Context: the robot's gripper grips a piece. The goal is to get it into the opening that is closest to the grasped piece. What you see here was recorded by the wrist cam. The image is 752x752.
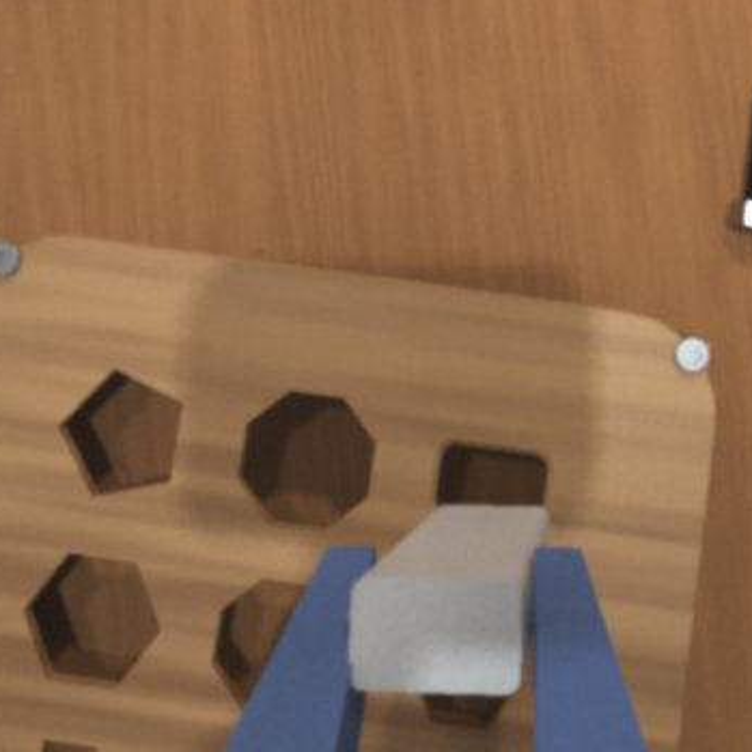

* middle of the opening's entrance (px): (491, 487)
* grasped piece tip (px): (491, 543)
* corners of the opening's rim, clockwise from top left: (442, 443), (549, 458), (540, 532), (432, 516)
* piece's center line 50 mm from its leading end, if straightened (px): (465, 692)
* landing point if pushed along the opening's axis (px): (500, 489)
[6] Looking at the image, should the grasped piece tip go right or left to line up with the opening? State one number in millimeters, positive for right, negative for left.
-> -1.5
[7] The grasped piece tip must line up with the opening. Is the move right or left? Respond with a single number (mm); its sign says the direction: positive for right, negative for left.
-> -1.5
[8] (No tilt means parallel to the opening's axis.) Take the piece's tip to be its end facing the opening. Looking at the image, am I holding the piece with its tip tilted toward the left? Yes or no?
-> No
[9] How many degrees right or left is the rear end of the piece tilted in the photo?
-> 2.9° left.
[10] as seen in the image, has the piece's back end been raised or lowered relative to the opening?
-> it's been raised.
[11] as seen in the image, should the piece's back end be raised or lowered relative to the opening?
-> it should be lowered.
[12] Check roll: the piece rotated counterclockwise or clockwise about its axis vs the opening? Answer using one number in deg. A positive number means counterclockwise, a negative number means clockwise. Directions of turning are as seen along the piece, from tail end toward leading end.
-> 7.4
